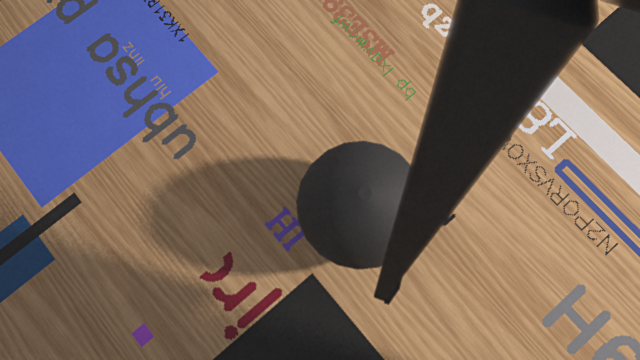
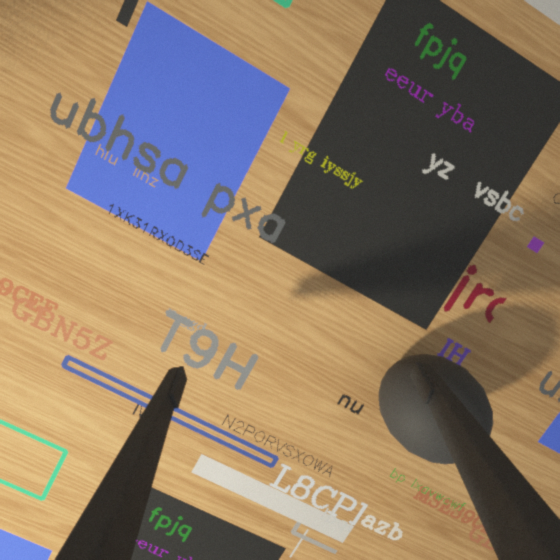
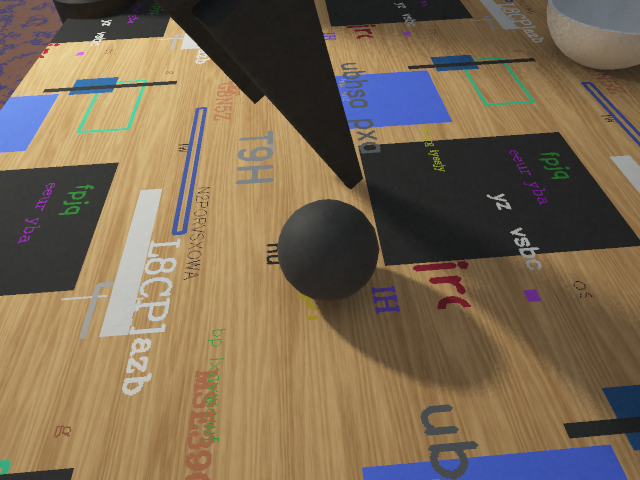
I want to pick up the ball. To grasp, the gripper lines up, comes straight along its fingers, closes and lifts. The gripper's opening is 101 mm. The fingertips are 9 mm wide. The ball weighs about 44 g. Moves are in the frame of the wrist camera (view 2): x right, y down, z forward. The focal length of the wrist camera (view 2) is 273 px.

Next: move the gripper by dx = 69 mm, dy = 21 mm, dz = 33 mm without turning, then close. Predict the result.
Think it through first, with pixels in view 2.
Open fingertips: (328, 389) and (505, 386)
Their height above the table: 16 mm
Way in: clear.
The fingers overlap it by 37 mm from their tips.
Width at the pads: 52 mm
Once gripped, the pads press on it head-on.
Weight: about 44 g
Center of mass: (430, 404)
The pads can hold that.
Answer: It's held firmly, and lifts cleanly.

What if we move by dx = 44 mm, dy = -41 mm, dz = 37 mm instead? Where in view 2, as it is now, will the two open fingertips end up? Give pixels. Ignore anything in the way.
(283, 280) and (456, 278)

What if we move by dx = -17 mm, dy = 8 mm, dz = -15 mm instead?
(130, 406) and (388, 401)

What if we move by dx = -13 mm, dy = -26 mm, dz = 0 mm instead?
(156, 313) and (383, 310)

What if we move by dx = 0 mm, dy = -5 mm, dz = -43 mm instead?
(134, 403) and (482, 396)

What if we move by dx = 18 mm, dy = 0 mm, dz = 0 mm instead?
(226, 372) and (452, 368)

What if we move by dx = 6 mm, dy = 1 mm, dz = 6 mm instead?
(202, 369) and (417, 366)

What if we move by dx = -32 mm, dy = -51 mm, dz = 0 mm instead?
(112, 256) and (339, 253)
